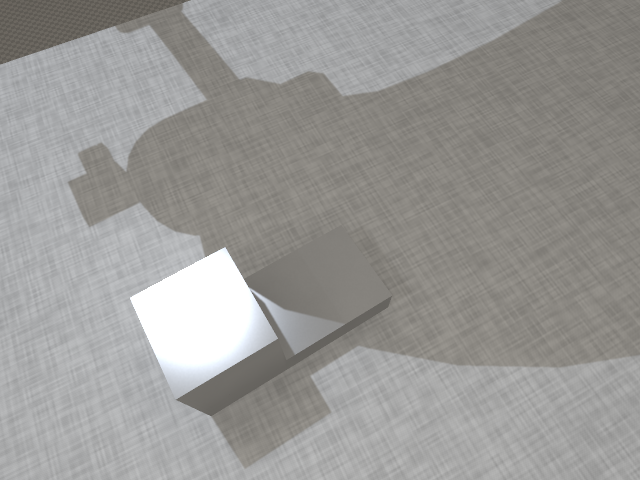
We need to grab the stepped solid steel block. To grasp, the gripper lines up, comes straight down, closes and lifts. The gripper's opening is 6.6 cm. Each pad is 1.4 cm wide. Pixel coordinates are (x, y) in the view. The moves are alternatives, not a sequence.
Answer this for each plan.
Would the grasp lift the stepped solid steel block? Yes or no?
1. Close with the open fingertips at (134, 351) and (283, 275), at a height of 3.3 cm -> Yes
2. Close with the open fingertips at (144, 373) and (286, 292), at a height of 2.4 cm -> Yes
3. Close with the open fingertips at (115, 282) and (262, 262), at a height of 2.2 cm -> No
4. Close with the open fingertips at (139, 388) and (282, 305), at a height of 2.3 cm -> Yes
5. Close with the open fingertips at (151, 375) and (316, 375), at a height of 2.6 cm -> No
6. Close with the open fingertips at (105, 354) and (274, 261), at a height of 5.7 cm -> No
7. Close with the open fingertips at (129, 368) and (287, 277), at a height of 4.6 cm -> Yes
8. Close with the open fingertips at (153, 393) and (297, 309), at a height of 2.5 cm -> Yes
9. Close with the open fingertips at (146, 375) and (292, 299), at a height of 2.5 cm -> Yes
